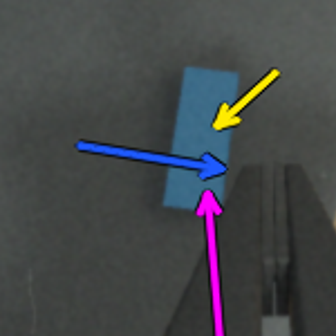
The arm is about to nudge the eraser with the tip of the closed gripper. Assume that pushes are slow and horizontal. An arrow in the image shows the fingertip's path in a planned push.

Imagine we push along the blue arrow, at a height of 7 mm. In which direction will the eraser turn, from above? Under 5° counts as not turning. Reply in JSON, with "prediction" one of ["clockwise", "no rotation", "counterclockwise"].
{"prediction": "counterclockwise"}
